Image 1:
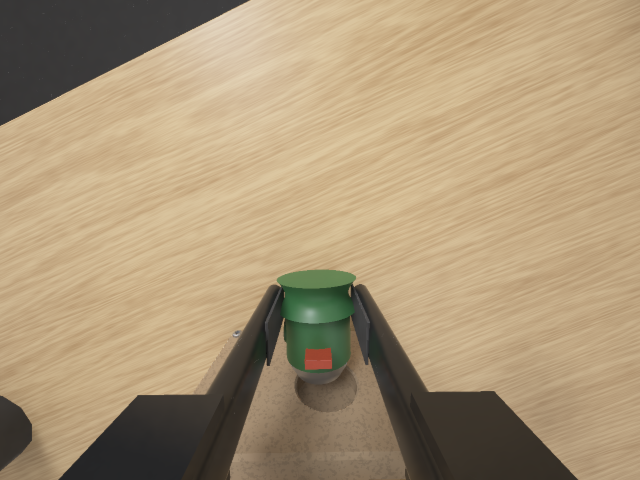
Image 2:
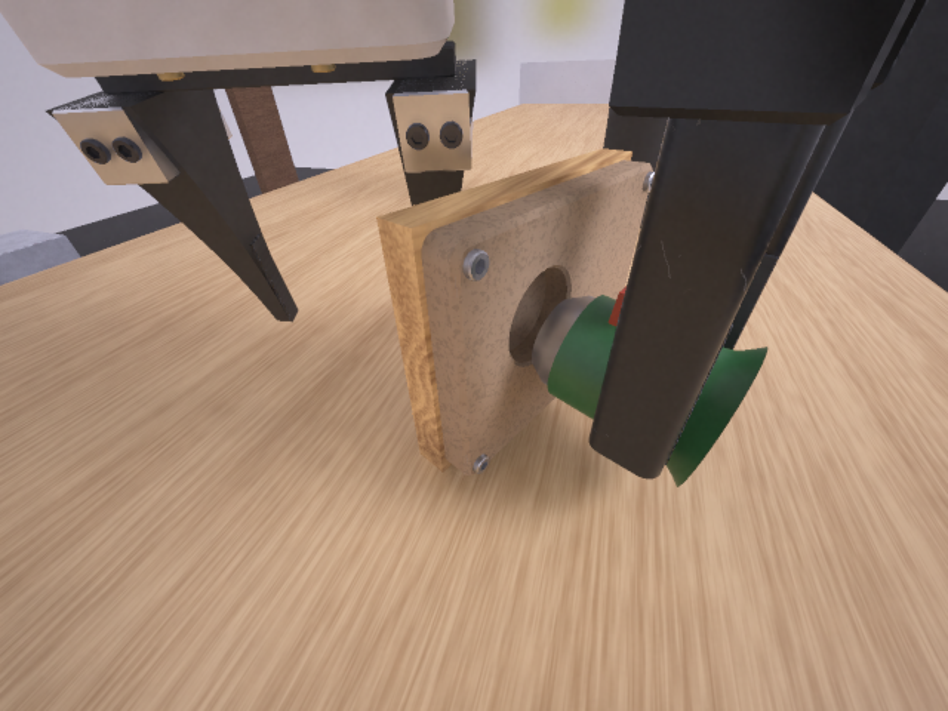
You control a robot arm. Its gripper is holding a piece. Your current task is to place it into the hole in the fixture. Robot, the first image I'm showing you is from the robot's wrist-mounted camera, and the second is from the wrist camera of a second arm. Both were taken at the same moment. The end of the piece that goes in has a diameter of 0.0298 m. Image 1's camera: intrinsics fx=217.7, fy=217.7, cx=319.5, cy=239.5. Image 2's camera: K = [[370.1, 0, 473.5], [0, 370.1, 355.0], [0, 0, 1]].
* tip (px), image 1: [319, 368]
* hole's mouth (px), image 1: [326, 382]
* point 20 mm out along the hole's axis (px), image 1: [326, 345]
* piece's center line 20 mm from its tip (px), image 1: [318, 331]
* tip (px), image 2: [553, 333]
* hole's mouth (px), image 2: [542, 318]
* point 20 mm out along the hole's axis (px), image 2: [604, 343]
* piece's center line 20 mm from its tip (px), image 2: [612, 364]
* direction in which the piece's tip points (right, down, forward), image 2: [-0.75, -0.46, 0.47]
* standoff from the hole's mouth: 2 mm
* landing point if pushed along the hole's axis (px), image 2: [547, 330]
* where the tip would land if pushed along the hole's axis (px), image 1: [319, 372]

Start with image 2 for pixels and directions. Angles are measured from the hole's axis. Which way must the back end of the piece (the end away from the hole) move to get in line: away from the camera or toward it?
Toward it

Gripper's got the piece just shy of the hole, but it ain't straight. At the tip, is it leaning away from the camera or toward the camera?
Toward

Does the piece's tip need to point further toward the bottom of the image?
Yes

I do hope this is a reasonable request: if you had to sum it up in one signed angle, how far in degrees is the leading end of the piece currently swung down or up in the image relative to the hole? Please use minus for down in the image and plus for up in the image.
+4°

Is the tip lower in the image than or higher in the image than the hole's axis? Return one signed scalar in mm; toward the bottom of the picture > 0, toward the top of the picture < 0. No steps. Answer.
3

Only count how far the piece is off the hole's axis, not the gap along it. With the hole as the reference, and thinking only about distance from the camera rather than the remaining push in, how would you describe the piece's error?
Further from the camera than the target

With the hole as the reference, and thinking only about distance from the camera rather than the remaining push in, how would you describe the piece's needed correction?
Closer to the camera

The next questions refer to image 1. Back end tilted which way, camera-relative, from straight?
Away from the camera.

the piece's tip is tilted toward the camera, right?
yes

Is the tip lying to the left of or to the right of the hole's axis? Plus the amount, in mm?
4 mm left

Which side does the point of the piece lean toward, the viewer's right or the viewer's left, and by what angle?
The viewer's right, 2°

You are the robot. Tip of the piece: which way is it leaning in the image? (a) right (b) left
a
